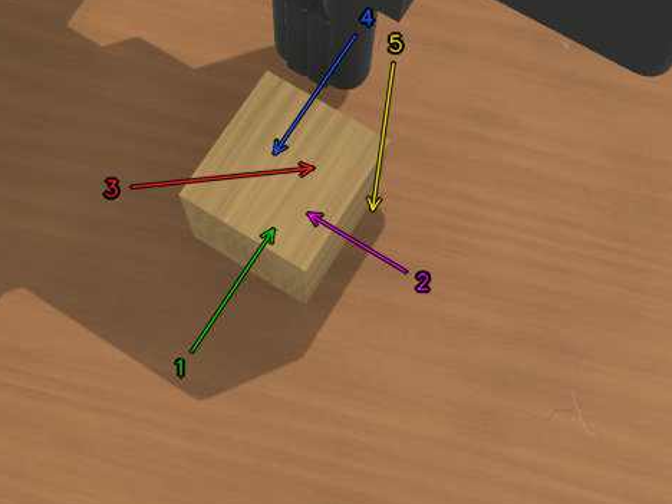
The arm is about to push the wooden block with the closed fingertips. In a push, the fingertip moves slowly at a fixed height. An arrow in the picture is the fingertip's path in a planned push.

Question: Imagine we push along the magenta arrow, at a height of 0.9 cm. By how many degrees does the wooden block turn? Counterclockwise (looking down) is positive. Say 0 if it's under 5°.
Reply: 0
